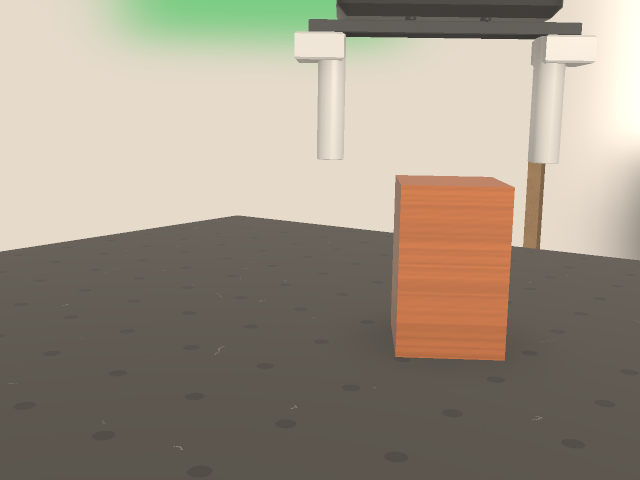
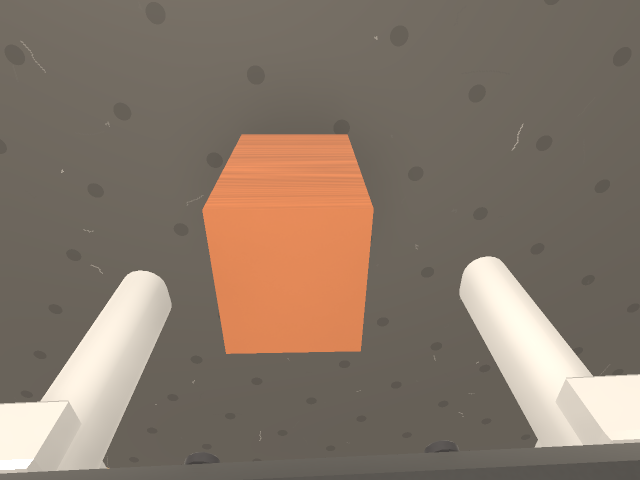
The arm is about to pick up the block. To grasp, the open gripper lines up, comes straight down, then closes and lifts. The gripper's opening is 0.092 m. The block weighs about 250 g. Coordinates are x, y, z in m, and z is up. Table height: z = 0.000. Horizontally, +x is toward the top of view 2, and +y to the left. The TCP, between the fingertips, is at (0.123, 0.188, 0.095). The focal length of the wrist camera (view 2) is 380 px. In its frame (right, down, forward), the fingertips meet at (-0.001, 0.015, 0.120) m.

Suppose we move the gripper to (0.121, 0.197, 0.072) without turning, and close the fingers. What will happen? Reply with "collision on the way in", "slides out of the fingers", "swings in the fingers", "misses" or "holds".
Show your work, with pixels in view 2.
Open fingertips: (164, 260) and (414, 250)
Their height above the table: 0.072 m
Way in: clear.
The fingers overlap it by 0.012 m from their tips.
Width at the pads: 0.052 m
Once gripped, the pads press on it head-on.
Weight: about 250 g
Center of mass: (294, 230), 0.007 m horizontally from the middle of where it's gripped
The pads can hold that.
Answer: holds
